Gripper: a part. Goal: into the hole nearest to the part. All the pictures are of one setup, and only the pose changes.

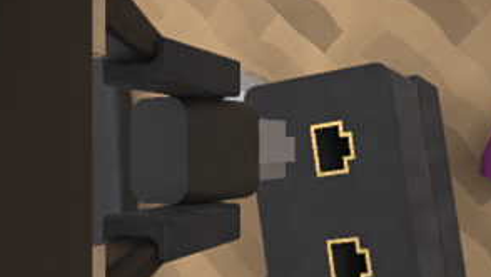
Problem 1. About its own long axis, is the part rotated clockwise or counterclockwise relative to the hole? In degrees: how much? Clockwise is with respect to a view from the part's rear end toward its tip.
clockwise, 9°

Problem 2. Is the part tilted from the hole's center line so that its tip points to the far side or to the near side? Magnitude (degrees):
near side, 6°
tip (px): [271, 149]
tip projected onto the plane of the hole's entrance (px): [328, 149]
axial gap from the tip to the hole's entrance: 40.0 mm

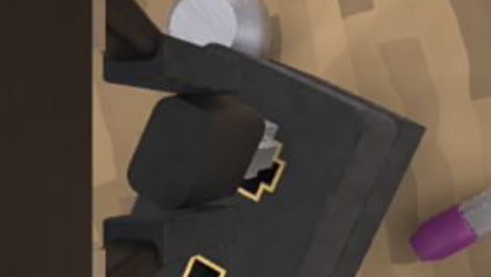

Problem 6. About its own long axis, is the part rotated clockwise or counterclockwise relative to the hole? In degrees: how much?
clockwise, 2°

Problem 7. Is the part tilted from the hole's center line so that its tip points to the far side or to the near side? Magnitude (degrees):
far side, 1°
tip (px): [254, 144]
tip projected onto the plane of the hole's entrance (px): [262, 144]
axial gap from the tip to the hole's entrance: 5.0 mm
